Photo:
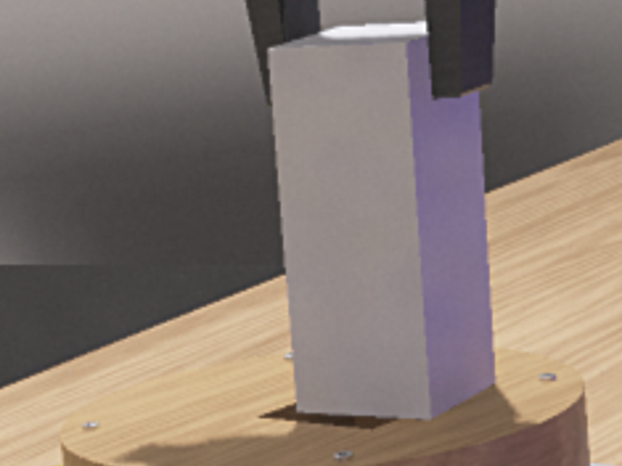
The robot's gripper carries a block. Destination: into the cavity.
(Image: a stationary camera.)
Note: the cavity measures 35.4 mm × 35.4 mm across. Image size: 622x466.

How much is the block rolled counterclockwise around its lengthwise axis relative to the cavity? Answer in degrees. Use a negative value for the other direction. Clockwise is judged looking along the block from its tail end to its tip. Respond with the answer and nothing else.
12.0
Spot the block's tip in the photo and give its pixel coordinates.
[396, 397]
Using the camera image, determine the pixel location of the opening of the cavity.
[361, 405]
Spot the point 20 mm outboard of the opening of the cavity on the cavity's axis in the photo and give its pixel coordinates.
[353, 322]
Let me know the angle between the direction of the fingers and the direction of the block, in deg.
1.3
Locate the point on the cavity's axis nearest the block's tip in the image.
[361, 402]
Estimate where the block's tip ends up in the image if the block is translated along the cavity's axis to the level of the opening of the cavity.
[396, 400]
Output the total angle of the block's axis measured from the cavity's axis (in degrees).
1.4
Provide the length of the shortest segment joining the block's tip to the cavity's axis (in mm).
8.5
